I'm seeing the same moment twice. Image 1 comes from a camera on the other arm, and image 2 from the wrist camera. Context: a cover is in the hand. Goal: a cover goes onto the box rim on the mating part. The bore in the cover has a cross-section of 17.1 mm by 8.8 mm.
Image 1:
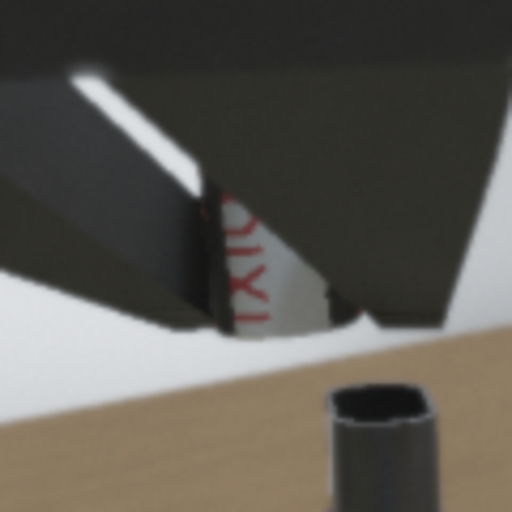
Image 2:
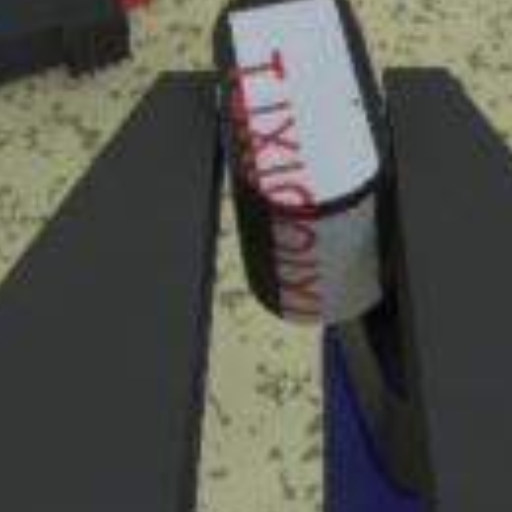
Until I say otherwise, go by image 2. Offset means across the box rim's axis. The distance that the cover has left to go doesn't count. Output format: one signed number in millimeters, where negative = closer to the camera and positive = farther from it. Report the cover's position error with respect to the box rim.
3
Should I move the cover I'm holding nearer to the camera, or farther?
I should move it nearer.
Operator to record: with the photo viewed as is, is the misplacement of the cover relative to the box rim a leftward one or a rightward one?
Leftward
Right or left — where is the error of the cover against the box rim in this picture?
Left
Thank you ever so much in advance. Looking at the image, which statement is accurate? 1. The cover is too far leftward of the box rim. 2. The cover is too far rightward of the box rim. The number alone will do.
1
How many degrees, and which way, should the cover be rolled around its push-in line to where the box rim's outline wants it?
6.7° counterclockwise.
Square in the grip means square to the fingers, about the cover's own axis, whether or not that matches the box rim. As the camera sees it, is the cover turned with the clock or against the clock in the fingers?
against
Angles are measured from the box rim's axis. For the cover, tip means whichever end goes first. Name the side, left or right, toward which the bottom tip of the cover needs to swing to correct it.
left
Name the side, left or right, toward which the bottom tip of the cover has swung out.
right
